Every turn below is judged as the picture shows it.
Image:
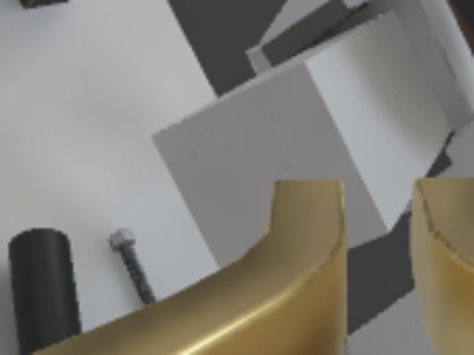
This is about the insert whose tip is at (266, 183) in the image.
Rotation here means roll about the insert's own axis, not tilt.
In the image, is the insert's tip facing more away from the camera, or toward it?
Toward

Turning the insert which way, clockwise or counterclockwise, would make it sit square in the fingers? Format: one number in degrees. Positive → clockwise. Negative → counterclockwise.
-8.6

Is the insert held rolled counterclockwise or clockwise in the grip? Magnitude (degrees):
8.6° clockwise
